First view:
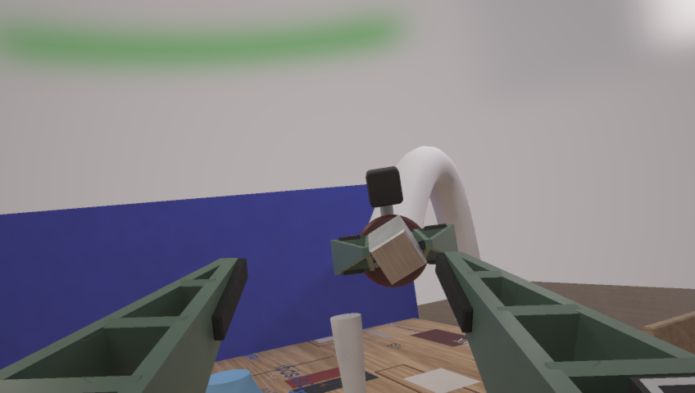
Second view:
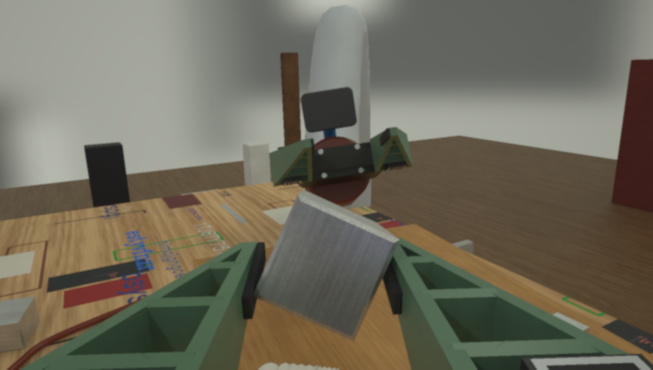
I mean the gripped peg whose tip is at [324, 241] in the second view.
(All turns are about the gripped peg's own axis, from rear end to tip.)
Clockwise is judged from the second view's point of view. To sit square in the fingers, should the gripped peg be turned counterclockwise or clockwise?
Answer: counterclockwise

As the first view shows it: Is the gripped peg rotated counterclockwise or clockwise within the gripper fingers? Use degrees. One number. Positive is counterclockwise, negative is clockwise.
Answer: 26

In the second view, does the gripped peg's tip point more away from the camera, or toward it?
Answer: away
